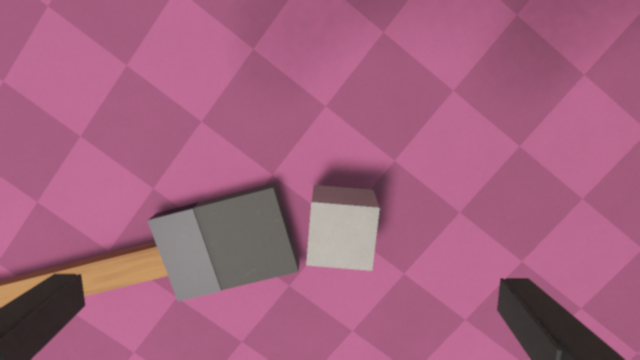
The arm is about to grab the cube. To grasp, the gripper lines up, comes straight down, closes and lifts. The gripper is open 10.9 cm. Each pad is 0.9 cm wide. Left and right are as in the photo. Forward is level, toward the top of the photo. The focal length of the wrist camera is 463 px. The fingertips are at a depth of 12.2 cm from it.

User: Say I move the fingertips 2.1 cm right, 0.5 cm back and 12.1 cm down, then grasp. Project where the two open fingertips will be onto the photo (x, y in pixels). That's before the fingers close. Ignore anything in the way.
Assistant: (244, 190) and (455, 191)

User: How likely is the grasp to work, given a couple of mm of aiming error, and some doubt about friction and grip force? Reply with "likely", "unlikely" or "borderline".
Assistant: borderline
